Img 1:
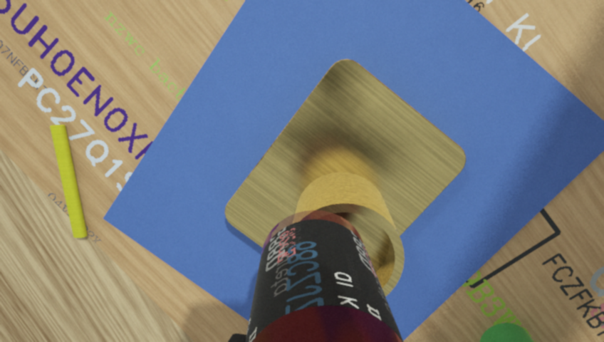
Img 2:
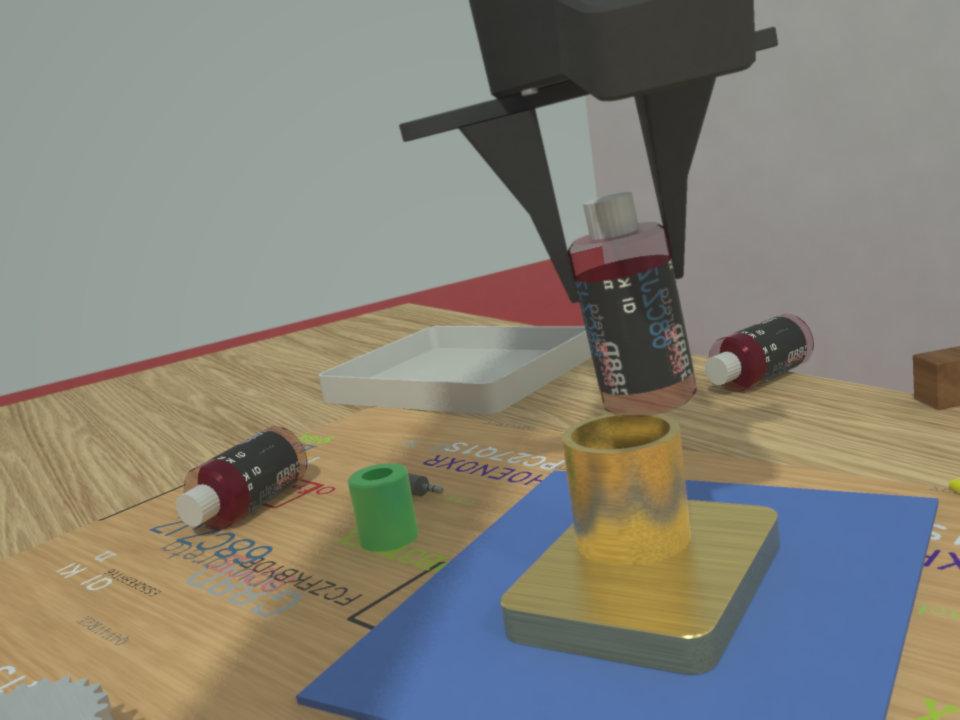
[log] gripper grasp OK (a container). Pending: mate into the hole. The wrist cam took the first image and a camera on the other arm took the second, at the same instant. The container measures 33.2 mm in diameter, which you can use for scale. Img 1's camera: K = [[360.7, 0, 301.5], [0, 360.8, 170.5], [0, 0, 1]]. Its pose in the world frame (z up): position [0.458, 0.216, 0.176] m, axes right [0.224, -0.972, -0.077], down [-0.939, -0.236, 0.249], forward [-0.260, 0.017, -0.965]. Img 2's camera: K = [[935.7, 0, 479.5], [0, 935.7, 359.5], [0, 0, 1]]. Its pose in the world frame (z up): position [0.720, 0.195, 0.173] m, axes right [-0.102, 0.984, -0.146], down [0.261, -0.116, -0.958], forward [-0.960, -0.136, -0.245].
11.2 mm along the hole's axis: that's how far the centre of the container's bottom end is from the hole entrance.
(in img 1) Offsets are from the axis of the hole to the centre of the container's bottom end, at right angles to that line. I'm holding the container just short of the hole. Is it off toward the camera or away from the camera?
It's off toward the camera.

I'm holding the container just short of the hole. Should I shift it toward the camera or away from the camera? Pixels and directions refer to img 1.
I should shift it away from the camera.

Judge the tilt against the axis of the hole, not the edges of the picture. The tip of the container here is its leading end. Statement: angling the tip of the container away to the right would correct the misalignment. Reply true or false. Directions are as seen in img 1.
true

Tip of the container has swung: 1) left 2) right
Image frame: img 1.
1

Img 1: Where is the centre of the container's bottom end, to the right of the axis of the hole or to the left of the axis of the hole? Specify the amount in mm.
Left, 10.4 mm

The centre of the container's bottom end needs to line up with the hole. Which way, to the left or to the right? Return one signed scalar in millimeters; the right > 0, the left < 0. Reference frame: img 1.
10.4
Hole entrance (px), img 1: (344, 259)
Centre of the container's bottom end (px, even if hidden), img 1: (313, 255)
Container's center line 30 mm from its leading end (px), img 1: (319, 316)
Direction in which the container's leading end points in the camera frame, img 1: [-0.02, -0.26, 0.96]
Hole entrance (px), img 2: (620, 431)
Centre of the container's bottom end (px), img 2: (650, 401)
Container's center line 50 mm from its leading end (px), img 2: (621, 264)
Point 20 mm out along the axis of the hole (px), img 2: (614, 378)
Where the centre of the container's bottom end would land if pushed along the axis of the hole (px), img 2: (654, 431)
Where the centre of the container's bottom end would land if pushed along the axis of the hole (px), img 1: (314, 240)

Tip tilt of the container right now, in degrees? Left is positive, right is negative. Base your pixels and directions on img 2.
-6°

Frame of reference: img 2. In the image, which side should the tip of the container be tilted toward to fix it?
Left
